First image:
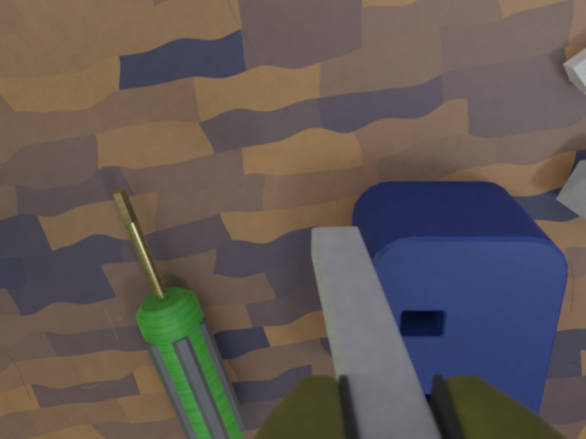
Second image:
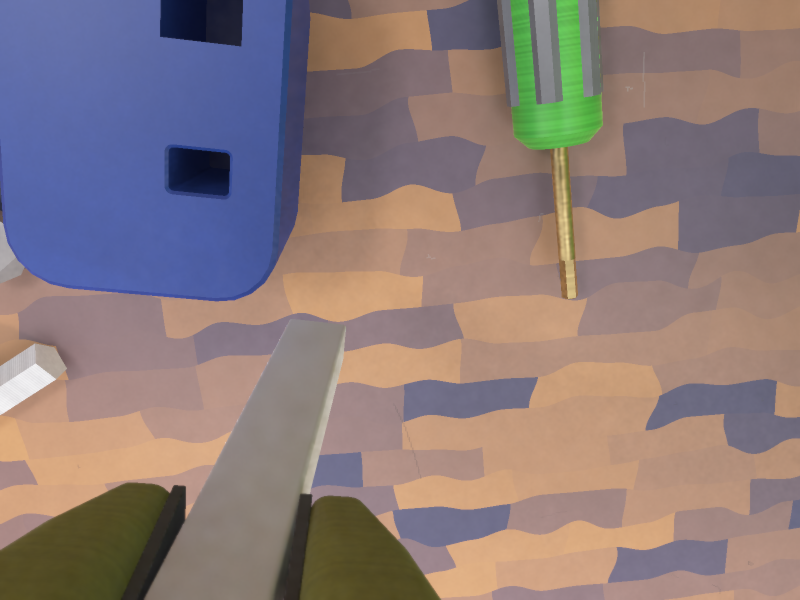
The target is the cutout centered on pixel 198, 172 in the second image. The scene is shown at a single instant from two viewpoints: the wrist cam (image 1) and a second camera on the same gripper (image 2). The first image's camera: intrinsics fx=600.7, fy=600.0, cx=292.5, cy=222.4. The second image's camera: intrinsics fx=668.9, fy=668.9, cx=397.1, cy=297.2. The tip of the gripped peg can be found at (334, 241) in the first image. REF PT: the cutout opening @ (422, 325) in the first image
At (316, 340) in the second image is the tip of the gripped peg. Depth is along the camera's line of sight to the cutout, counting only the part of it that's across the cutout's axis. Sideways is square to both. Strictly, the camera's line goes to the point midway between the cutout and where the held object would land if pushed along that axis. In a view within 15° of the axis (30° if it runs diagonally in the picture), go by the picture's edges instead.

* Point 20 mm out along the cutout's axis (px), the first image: (439, 374)
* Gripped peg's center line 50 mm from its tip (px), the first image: (377, 385)
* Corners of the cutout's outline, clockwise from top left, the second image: (167, 147), (229, 153), (228, 196), (167, 190)
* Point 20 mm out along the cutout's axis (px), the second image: (167, 189)
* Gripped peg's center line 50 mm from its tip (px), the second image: (258, 496)
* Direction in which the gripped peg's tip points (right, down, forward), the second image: [0.02, -0.30, 0.95]
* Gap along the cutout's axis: 7.9 mm
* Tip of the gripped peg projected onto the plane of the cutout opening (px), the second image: (319, 325)
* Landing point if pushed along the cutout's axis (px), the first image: (332, 227)

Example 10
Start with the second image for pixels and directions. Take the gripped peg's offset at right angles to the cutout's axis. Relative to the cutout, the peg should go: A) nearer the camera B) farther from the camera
A

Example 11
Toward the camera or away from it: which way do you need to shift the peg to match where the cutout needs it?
Toward

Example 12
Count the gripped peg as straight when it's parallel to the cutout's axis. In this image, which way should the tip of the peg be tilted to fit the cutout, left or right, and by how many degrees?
Left, 4 degrees

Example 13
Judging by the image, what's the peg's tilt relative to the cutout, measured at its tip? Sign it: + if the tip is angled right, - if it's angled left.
4°
